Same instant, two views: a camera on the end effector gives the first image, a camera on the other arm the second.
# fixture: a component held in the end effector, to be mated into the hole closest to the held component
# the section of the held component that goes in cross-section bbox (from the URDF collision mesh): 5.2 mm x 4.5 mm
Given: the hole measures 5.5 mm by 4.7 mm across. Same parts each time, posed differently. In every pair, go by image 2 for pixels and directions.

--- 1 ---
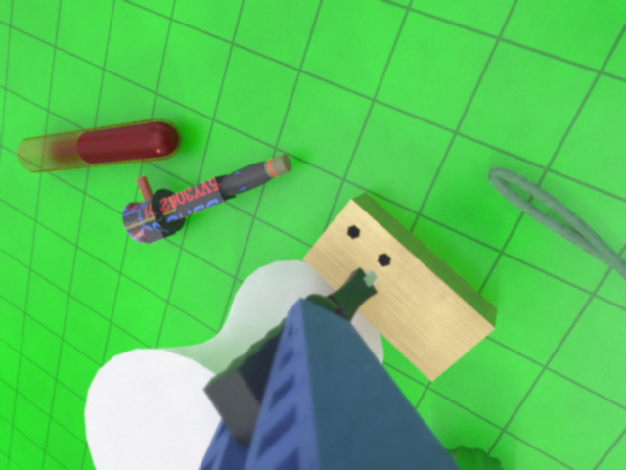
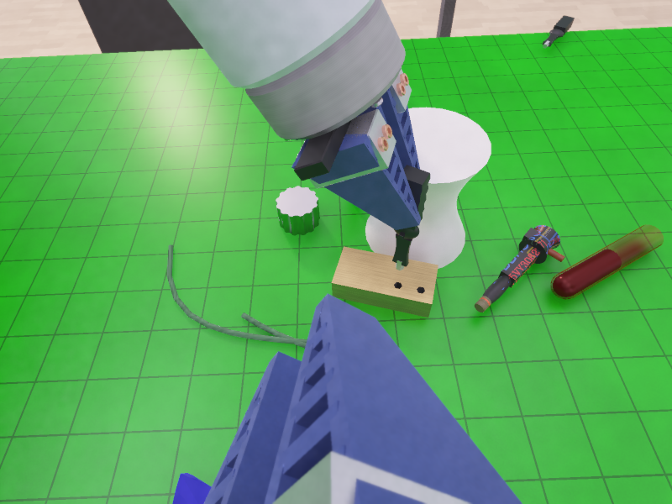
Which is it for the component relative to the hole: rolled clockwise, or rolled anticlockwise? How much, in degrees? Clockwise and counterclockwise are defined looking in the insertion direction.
Clockwise, 15°
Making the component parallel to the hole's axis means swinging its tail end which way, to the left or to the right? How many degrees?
Left, 1°
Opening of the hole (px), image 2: [398, 285]
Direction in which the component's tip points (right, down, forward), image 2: [0.02, 0.64, 0.77]
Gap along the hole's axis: 21.3 mm

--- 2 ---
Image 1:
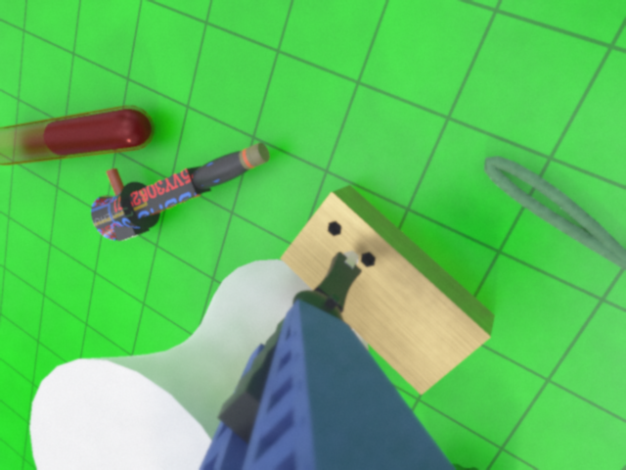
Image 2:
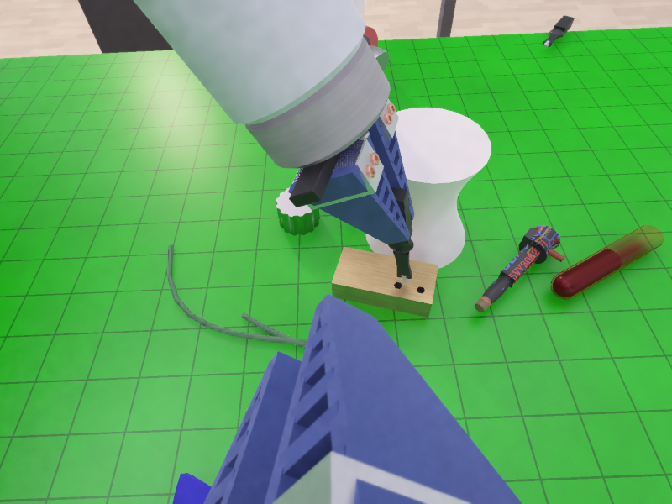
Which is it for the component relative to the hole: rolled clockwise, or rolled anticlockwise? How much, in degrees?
Clockwise, 3°
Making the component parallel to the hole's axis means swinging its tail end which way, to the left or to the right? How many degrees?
Right, 10°
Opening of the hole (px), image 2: [398, 285]
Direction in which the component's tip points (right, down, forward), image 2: [0.20, 0.67, 0.72]
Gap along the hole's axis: 4.5 mm

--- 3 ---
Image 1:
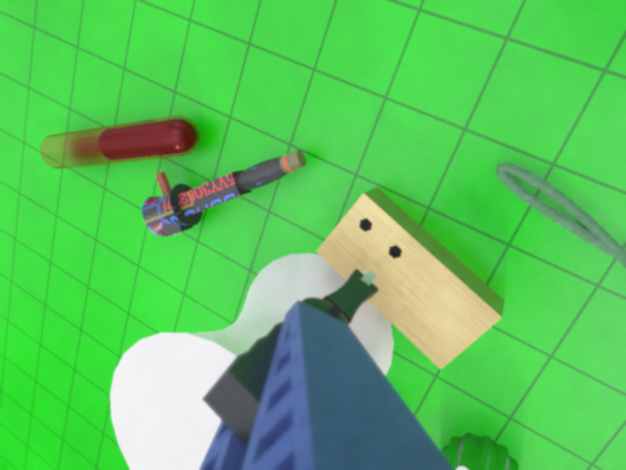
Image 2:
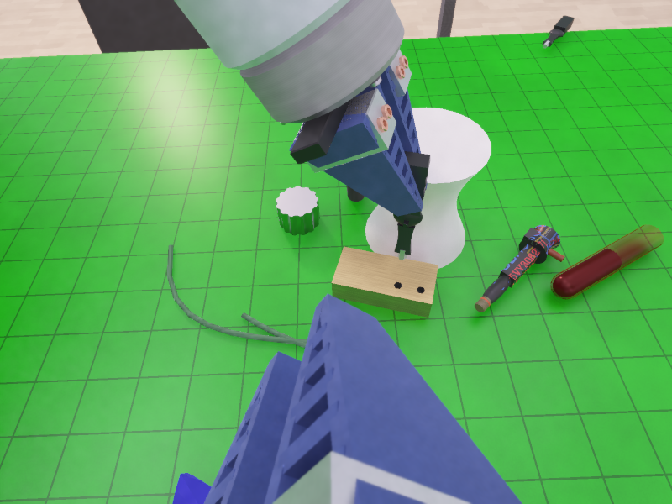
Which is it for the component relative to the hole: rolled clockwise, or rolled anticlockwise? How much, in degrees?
0°
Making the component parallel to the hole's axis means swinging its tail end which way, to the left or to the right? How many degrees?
0°
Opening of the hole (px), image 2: [398, 285]
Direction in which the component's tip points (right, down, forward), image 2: [0.03, 0.63, 0.77]
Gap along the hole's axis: 29.5 mm

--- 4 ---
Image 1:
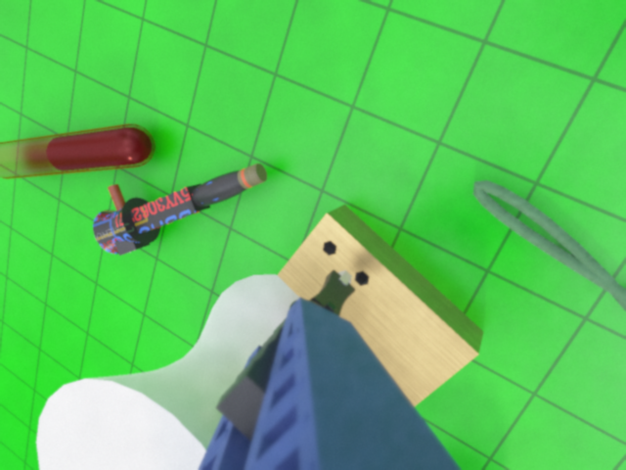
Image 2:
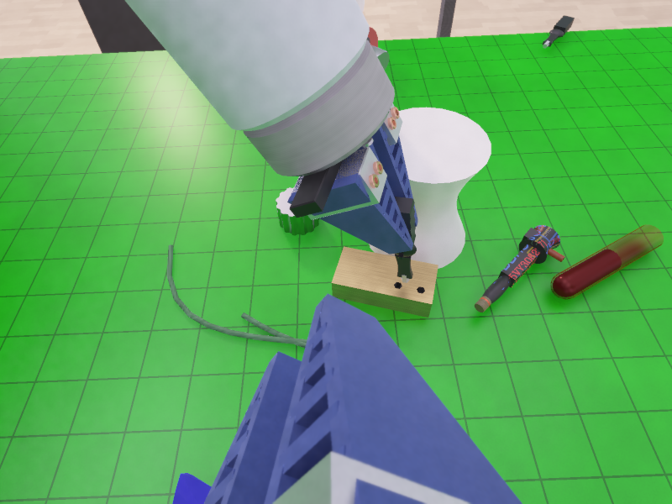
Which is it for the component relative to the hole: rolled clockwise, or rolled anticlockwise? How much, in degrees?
Clockwise, 2°
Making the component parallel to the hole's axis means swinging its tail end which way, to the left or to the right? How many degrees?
Right, 7°
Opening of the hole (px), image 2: [398, 285]
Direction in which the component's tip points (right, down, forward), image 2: [0.17, 0.57, 0.80]
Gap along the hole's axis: 7.3 mm
